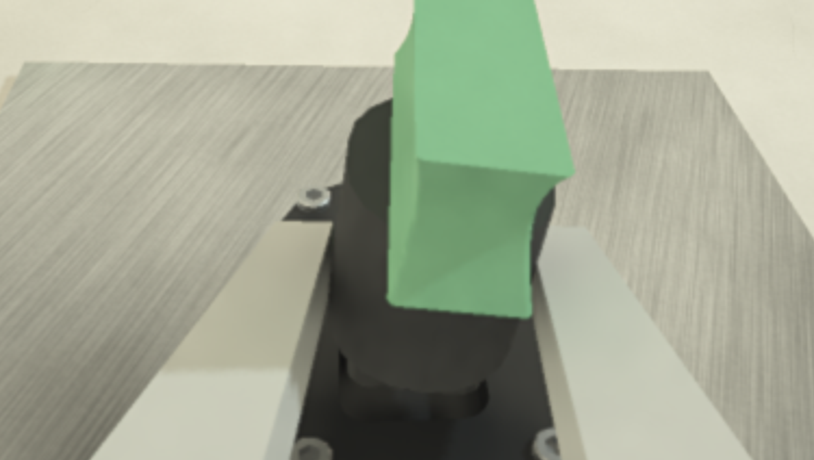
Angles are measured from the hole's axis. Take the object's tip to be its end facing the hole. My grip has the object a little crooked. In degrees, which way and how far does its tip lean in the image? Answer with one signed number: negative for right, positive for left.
5°
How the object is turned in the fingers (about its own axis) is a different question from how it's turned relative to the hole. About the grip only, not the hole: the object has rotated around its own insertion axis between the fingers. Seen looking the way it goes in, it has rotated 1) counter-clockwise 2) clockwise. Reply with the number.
1
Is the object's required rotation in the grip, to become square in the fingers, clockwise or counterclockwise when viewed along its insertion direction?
Clockwise
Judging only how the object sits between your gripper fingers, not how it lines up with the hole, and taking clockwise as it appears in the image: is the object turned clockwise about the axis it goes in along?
No
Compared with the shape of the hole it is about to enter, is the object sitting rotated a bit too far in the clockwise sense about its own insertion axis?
Yes
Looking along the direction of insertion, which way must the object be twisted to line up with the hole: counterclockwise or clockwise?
counterclockwise
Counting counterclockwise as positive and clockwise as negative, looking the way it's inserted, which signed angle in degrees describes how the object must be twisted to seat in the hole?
4°
